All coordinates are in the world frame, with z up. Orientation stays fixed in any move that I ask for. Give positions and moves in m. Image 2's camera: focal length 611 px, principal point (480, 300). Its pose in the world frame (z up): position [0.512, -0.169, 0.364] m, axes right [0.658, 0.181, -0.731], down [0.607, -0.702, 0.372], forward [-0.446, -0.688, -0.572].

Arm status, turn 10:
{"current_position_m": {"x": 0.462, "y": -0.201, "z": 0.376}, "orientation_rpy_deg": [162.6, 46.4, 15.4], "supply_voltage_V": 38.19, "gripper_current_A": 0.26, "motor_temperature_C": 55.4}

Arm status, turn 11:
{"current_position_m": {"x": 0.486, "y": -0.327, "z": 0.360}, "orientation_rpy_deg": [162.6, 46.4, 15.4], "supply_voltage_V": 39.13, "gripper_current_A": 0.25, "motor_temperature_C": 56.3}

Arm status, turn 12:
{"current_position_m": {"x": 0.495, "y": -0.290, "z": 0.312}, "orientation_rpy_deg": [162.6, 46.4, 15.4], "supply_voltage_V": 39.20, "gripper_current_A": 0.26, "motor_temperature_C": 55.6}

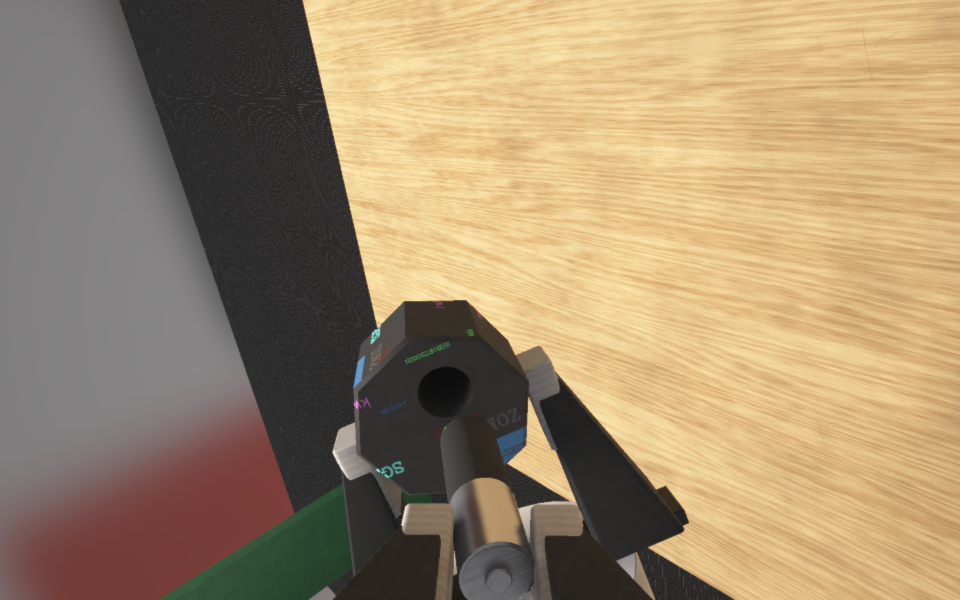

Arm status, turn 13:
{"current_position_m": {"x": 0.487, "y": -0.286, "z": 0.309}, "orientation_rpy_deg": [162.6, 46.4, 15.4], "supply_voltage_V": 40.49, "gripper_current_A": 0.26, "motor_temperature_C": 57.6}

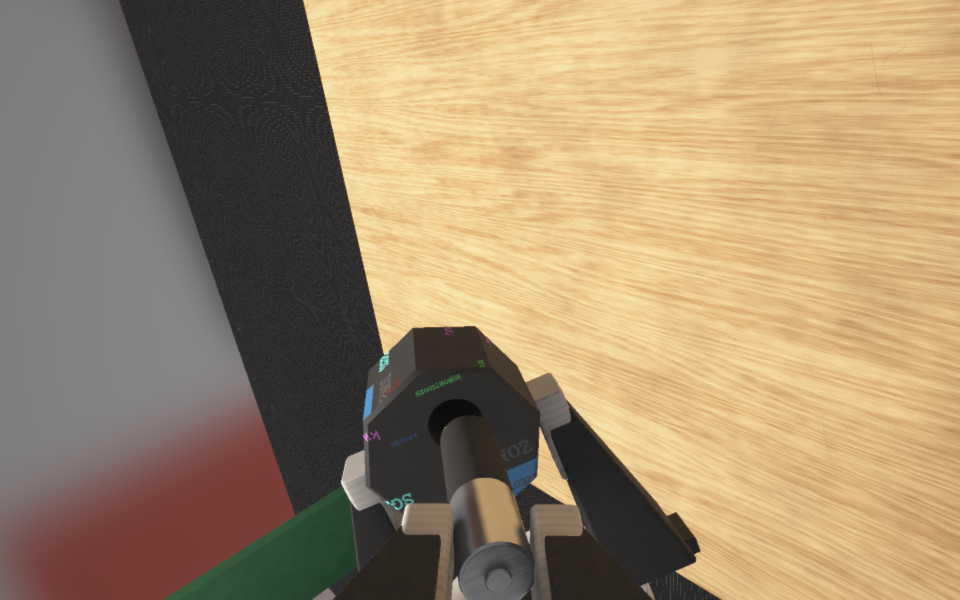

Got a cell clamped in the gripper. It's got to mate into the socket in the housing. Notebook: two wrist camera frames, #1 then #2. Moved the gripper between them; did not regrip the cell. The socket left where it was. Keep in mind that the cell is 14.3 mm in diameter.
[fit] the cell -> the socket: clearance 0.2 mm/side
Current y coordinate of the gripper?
-0.286 m
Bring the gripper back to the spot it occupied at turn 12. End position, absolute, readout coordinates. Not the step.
{"x": 0.495, "y": -0.290, "z": 0.312}
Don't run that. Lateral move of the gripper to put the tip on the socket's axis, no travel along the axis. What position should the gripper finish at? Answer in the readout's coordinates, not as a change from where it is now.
{"x": 0.484, "y": -0.284, "z": 0.311}
